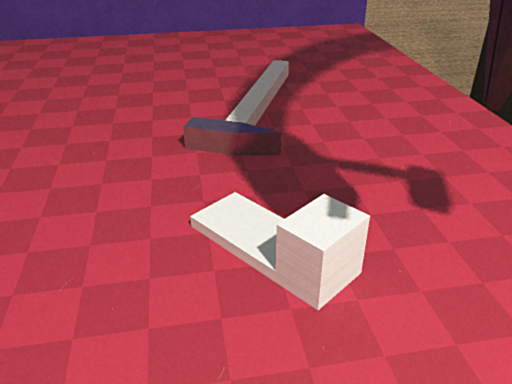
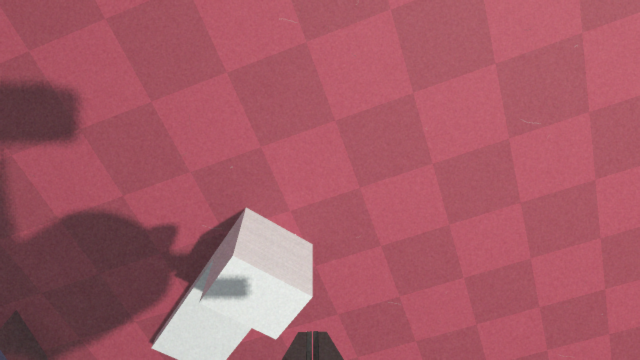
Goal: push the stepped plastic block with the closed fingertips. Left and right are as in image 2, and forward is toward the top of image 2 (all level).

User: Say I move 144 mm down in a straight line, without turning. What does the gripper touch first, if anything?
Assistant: Nothing
